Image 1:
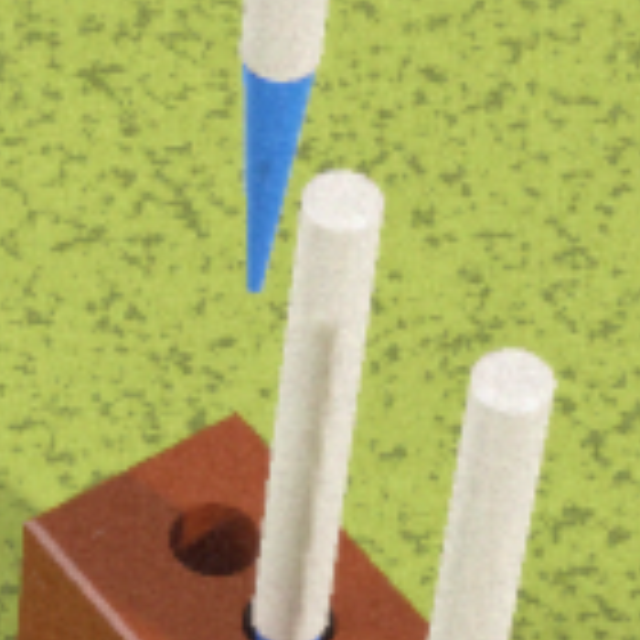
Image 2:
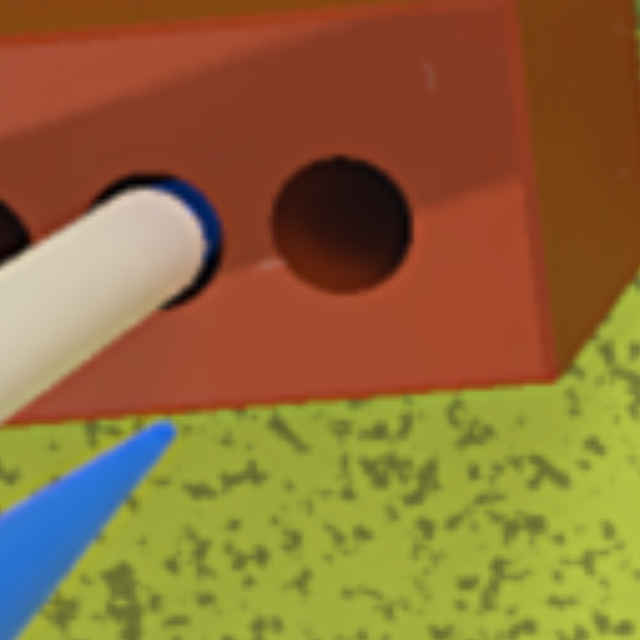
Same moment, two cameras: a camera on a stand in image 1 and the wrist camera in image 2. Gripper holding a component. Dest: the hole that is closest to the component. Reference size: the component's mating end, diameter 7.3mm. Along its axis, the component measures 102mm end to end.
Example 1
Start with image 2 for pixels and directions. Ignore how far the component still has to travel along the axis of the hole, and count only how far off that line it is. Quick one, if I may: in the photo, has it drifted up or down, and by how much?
Down, 2.5 mm
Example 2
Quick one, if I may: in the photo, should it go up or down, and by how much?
Up, 2.5 mm
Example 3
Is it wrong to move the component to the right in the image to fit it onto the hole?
Yes
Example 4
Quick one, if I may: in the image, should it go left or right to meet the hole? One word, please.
left
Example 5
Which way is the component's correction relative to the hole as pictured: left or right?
Left
